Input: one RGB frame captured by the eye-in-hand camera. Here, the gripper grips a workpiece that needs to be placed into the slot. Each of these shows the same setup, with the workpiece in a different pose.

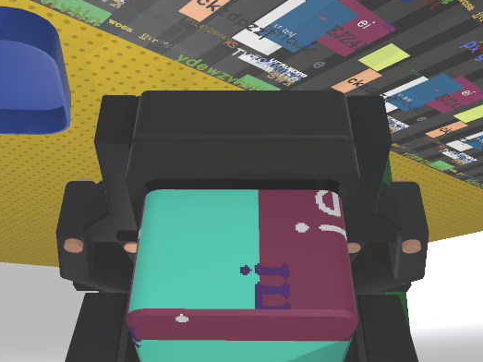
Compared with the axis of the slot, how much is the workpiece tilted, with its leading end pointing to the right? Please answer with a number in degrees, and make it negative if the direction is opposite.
0
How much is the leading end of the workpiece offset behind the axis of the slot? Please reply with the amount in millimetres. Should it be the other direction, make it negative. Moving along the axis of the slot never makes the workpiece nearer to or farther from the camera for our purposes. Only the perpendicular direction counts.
1
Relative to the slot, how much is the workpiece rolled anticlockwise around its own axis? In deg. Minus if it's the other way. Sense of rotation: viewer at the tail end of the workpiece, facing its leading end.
0
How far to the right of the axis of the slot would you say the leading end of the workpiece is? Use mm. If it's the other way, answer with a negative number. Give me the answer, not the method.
0
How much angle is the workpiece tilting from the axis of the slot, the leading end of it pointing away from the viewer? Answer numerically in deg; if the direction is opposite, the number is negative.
0
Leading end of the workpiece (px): (242, 226)

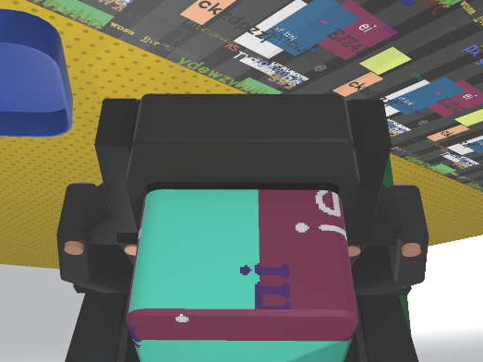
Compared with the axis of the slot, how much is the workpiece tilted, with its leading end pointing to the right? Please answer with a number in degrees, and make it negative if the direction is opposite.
0
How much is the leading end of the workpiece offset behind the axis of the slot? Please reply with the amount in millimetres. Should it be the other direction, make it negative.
0
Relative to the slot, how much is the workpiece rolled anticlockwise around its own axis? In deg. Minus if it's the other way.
0
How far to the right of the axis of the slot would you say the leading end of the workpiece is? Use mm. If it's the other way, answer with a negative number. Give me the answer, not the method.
0
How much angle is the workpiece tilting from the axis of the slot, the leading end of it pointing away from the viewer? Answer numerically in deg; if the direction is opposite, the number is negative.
0
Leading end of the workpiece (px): (242, 226)

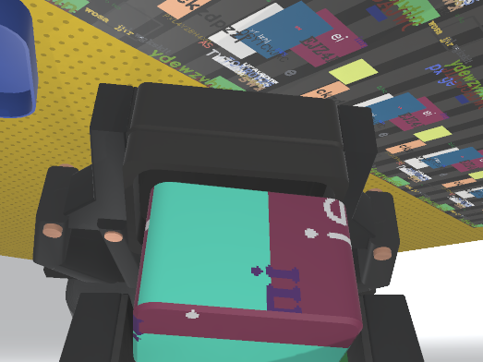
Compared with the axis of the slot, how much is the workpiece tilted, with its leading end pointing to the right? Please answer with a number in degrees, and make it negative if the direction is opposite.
0
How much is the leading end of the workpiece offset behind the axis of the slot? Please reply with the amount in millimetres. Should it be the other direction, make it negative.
-1
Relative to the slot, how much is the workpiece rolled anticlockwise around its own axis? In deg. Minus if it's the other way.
-2
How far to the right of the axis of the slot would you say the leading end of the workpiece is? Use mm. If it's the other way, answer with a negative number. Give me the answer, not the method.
2
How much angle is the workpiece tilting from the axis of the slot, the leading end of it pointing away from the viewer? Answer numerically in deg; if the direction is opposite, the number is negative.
0
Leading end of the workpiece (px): (242, 226)

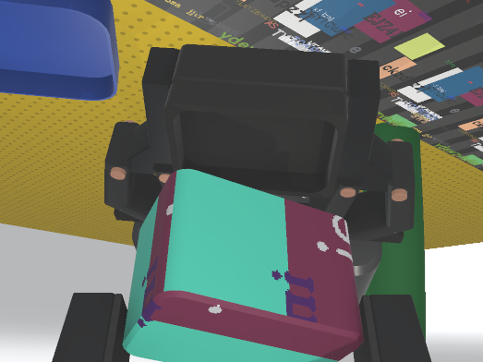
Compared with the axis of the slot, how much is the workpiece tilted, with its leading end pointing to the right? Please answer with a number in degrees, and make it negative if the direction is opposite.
-5
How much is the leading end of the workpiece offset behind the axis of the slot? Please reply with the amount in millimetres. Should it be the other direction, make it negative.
-11
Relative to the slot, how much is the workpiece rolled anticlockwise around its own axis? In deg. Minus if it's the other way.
-25
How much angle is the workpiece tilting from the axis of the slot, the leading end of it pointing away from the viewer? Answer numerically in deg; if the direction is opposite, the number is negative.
2
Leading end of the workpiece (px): (242, 226)
